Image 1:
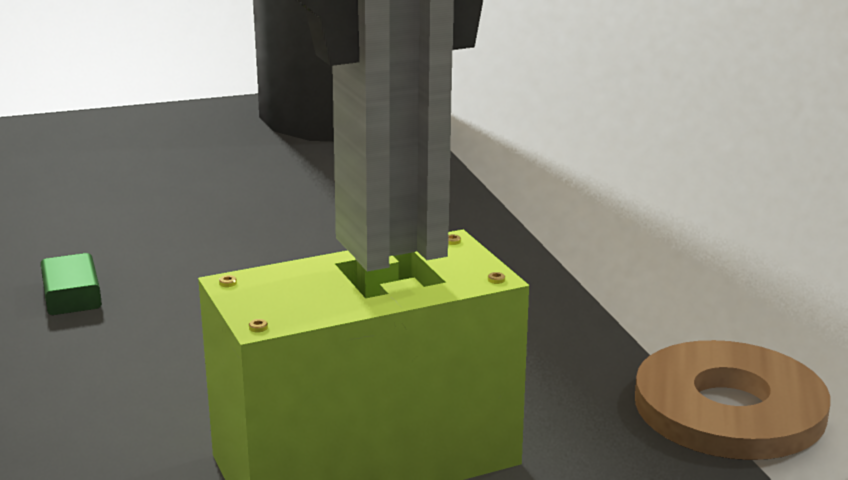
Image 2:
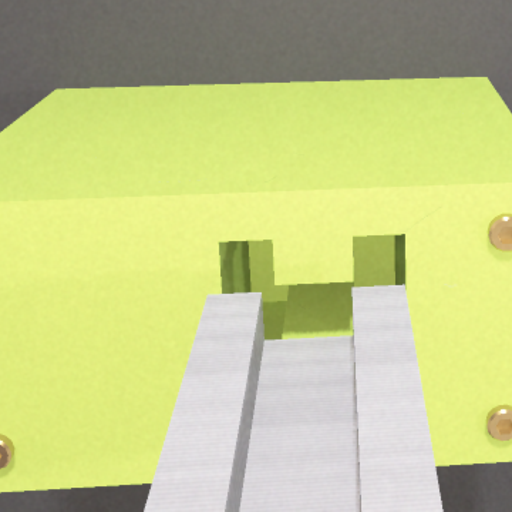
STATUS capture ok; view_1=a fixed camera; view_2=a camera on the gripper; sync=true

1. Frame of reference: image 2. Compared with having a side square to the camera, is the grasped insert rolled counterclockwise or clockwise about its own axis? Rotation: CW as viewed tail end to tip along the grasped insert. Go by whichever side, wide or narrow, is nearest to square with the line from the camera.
counterclockwise

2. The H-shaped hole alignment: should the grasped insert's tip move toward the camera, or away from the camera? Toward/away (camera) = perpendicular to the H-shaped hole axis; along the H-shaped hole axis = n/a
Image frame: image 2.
toward

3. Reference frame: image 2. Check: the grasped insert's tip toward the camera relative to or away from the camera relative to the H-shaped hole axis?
away
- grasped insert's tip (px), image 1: (391, 247)
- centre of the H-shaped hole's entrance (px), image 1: (389, 272)
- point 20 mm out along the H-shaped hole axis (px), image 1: (388, 192)
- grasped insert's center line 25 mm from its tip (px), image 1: (391, 143)
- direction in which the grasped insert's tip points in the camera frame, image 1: [-0.01, 0.91, 0.41]
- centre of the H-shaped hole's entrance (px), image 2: (315, 322)
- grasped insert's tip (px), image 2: (310, 377)
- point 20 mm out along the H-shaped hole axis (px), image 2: (308, 436)
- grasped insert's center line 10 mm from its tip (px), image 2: (307, 439)
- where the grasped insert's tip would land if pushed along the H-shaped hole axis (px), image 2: (313, 339)
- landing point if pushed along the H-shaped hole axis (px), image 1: (391, 276)
